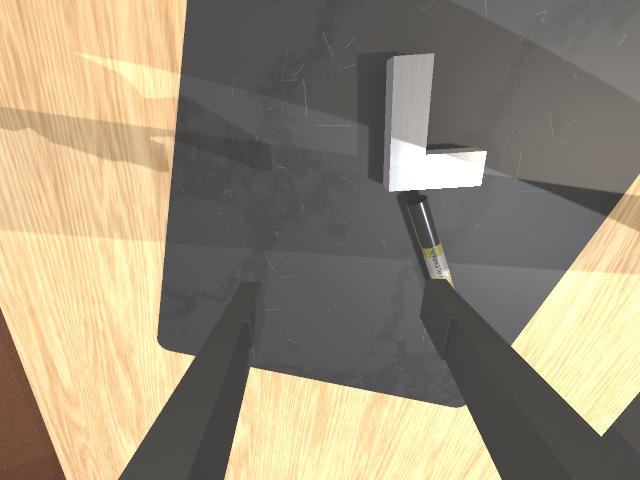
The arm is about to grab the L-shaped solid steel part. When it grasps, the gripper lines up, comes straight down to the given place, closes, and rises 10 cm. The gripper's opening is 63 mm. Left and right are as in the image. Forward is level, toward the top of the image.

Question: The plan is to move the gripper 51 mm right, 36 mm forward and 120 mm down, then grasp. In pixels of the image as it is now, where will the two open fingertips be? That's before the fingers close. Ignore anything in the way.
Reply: (357, 159) and (444, 158)

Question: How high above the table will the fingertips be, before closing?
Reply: 8 mm

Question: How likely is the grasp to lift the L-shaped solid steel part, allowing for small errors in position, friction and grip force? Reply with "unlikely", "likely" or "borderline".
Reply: unlikely
